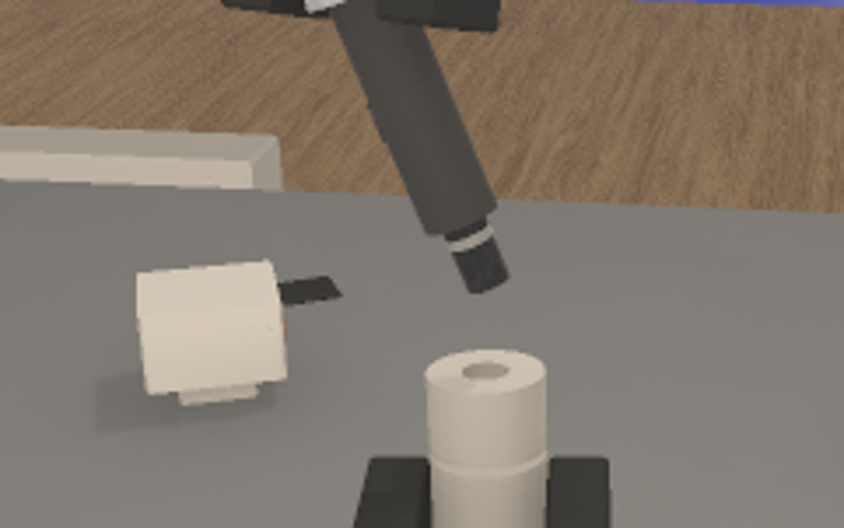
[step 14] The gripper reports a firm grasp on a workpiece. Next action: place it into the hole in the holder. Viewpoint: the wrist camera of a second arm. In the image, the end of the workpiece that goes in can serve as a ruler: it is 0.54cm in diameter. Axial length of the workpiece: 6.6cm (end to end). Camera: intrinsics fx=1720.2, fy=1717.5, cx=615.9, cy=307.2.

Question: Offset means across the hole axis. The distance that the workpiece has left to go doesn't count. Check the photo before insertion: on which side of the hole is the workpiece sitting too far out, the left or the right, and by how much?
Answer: The right, 1 mm
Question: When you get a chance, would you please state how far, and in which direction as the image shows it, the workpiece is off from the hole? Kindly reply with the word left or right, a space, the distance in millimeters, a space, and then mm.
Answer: right 1 mm
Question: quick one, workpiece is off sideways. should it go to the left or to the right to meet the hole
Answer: to the left
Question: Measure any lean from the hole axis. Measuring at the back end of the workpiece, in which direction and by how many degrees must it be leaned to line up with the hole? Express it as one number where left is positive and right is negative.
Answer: -20°
